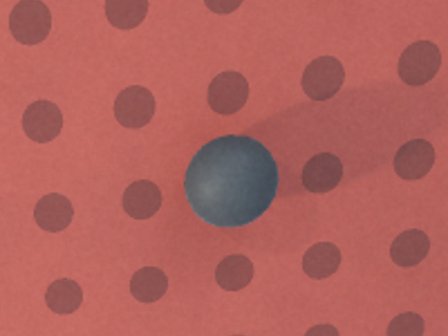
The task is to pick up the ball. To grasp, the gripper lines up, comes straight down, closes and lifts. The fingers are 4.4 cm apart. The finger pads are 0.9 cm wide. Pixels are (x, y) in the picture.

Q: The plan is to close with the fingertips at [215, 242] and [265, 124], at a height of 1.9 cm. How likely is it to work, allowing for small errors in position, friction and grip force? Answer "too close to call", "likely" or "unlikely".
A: likely
